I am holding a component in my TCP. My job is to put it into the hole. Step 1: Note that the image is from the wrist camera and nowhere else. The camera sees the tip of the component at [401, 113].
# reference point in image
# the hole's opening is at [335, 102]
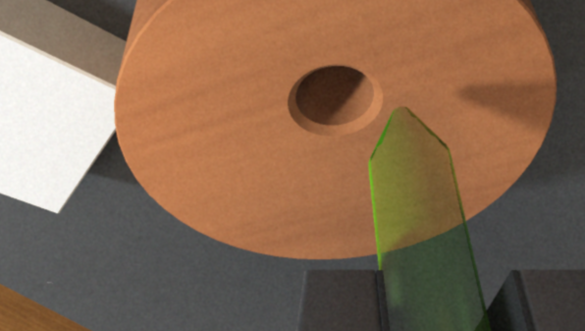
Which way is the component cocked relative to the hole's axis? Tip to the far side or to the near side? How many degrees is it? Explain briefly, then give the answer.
Tip at [401, 113]
30 mm back along its center line: [425, 262]
If it were straight, that would be at [428, 265]
The difference has a component of 3.5 px to the near side
At about 3.86 px/mm, that's 3.5 / 3.86 = 0.9 mm
Its tail end leans asin(0.9 / 30) = 2° that way, so its tip points to the far side
Final answer: Far side, 2 degrees
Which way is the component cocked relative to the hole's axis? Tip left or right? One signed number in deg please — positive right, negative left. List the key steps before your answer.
Tip at [401, 113]
30 mm back along its center line: [425, 262]
If it were straight, that would be at [428, 265]
The difference has a component of 2.9 px left
At about 7.51 px/mm, that's 2.9 / 7.51 = 0.4 mm
Its tail end leans asin(0.4 / 30) = 1° that way, so its tip points right
Final answer: 1
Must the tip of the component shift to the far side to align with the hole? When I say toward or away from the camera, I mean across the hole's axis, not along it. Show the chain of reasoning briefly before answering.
Tip at [401, 113], hole at [335, 102]
Gap along the axis ≈ 8.3 mm
Pushed straight in, it lands at [395, 80]
Its miss has a component of 11.9 px to the near side
Scale that way ≈ 4.24 px/mm
Offset = 11.9 / 4.24 = 2.8 mm
Final answer: Yes
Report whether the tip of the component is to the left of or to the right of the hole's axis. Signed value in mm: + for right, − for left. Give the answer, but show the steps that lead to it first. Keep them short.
Tip at [401, 113], hole at [335, 102]
Gap along the axis ≈ 8.3 mm
Pushed straight in, it lands at [395, 80]
Its miss has a component of 62.6 px right
Scale that way ≈ 5.65 px/mm
Offset = 62.6 / 5.65 = 11.1 mm
Final answer: 11.1
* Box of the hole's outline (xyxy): [295, 71, 374, 130]
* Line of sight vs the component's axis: 43 degrees
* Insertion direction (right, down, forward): [0.00, -0.80, 0.60]
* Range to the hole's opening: 11.0 cm
